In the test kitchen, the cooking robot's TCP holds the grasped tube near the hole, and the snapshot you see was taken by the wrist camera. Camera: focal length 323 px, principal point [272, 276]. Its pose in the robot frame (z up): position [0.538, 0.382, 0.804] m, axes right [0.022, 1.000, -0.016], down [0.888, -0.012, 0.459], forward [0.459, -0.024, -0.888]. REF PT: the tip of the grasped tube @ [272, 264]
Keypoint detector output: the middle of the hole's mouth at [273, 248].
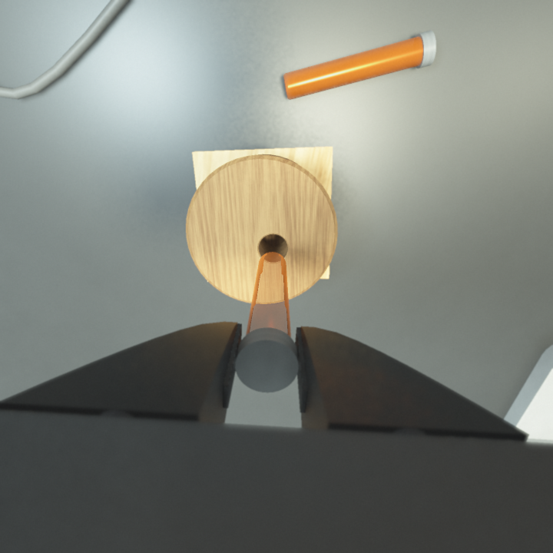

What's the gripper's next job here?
It's lined up and straight, so guide it straight in.
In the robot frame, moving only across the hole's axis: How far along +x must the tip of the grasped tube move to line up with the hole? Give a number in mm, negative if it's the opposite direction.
-0.4
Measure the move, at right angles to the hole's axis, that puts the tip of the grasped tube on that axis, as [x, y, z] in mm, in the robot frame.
[-0.4, -0.1, 0.0]
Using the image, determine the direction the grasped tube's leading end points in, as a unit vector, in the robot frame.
[0.11, 0.00, -0.99]
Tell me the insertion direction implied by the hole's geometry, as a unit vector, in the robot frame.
[0.11, 0.00, -0.99]
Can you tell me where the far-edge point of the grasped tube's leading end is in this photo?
[271, 276]
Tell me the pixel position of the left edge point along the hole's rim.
[258, 247]
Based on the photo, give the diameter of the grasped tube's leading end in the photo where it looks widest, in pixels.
25 px
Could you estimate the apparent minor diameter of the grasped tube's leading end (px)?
23 px
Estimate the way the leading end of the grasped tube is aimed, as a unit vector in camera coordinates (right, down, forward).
[0.02, -0.36, 0.93]
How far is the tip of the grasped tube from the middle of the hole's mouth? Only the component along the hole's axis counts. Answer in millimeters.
24.5 mm
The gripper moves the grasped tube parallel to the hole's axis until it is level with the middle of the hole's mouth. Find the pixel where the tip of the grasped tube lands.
[273, 249]
